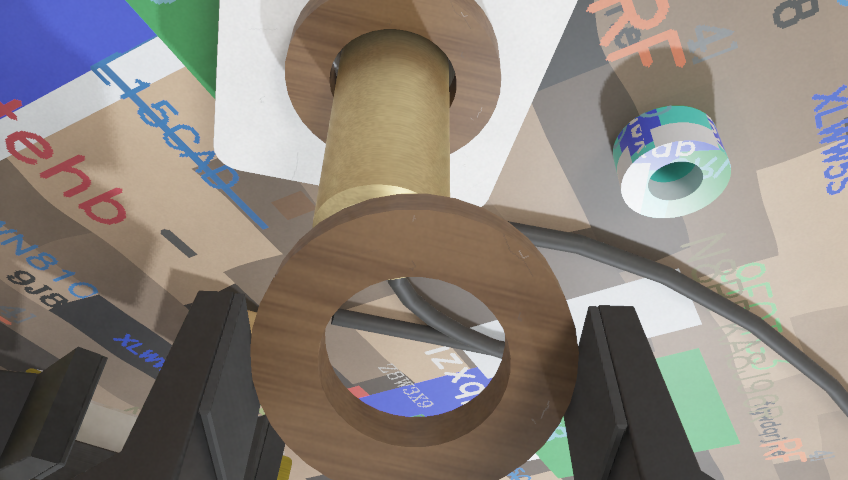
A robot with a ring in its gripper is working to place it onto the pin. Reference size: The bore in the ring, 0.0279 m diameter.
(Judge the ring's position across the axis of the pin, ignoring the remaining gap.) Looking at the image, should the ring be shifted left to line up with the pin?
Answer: Yes
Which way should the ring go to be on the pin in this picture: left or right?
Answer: left
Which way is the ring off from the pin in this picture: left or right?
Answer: right
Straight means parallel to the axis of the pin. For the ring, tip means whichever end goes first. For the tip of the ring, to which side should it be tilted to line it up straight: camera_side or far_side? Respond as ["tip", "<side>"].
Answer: ["tip", "camera_side"]
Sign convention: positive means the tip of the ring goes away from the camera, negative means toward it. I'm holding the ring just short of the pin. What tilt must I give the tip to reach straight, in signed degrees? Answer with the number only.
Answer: -28
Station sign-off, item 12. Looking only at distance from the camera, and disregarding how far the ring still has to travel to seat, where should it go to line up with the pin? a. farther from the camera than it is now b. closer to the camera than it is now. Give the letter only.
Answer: a
